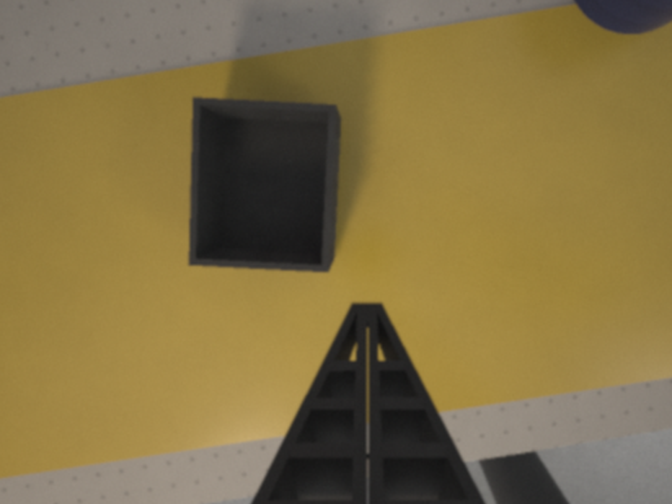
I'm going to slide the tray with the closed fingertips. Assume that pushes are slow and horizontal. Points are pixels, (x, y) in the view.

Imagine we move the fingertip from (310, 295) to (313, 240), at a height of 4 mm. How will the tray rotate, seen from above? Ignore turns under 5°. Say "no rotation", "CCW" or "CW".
CCW
